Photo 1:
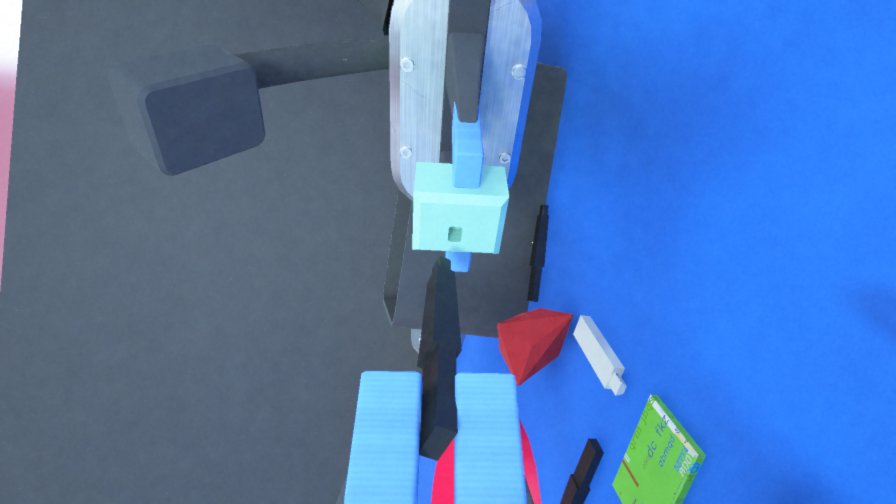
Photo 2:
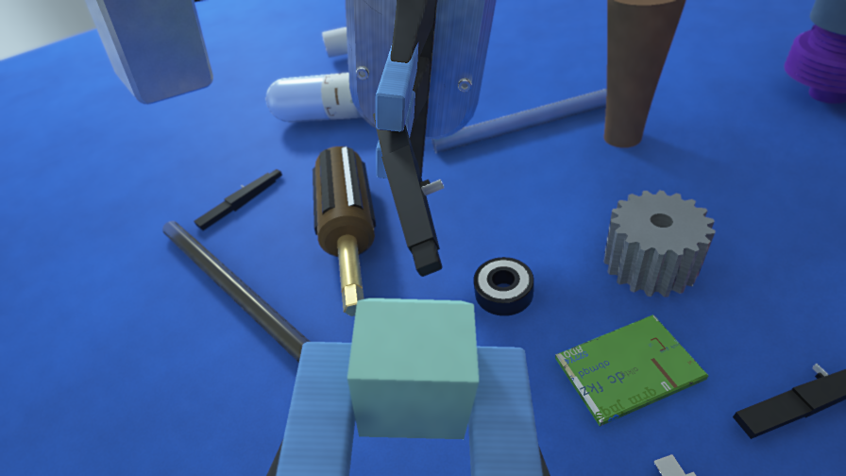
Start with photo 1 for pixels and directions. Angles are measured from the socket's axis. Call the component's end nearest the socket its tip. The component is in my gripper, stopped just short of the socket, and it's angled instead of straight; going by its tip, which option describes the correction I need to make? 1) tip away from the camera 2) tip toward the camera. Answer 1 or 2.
2
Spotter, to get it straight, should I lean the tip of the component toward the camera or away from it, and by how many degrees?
Toward the camera, 12.6°
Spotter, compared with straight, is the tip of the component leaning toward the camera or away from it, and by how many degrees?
Away from the camera, 12.6°
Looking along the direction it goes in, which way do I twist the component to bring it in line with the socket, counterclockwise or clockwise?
Twist it 21.9° counterclockwise.
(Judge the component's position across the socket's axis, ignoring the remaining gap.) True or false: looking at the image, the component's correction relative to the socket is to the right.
True
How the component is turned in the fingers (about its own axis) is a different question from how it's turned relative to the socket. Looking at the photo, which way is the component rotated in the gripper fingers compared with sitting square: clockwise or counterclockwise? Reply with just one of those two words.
clockwise
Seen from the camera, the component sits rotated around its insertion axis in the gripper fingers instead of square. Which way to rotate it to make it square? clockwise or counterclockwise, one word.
counterclockwise
